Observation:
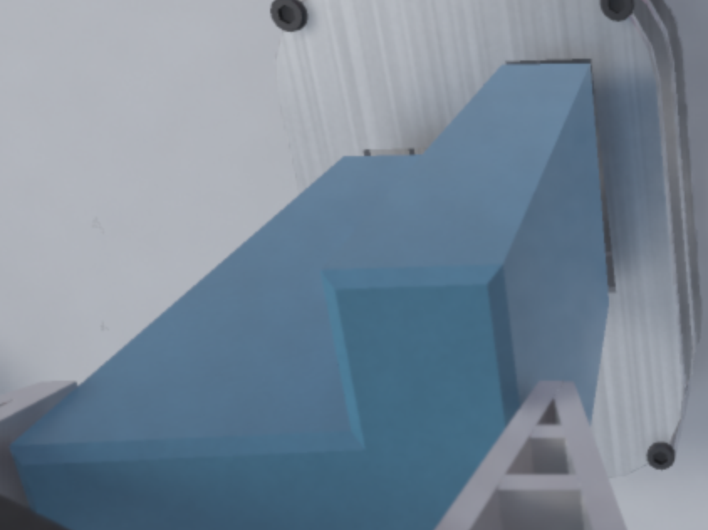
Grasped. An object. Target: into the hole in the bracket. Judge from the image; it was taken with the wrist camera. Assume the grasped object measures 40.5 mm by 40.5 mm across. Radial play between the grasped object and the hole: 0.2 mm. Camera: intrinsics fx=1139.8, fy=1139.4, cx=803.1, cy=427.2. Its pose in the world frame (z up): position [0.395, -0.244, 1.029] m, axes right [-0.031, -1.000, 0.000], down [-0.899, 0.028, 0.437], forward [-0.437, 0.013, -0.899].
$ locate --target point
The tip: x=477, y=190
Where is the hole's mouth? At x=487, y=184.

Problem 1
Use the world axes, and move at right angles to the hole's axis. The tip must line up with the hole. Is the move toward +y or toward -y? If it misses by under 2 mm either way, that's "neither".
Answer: neither
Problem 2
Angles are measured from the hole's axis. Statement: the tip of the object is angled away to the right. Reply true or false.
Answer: false
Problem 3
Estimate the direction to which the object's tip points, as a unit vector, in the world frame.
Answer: [0.01, 0.10, -0.99]
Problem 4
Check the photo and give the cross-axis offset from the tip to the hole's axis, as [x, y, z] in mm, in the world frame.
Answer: [-1.3, 1.0, 0.0]
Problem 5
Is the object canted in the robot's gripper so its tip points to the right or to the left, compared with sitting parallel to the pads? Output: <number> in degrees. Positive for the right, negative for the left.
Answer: -6
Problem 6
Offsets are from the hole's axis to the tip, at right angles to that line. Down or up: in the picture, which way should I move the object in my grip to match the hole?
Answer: down
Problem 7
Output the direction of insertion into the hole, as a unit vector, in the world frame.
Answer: [0.00, 0.00, -1.00]
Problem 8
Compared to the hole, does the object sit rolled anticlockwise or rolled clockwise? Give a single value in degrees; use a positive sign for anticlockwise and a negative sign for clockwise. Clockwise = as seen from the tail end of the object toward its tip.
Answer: -2
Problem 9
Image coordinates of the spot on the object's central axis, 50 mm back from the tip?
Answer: x=417, y=289
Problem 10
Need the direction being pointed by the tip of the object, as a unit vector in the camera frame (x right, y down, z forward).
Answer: [-0.10, -0.44, 0.89]
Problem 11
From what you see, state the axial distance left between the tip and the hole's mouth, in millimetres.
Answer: 10 mm
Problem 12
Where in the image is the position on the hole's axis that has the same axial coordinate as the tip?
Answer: x=472, y=198
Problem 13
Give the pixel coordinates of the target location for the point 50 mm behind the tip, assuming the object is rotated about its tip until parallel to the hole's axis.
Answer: x=376, y=288
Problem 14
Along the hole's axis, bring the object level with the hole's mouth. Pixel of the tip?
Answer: x=491, y=176
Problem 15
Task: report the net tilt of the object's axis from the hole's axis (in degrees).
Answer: 6 degrees
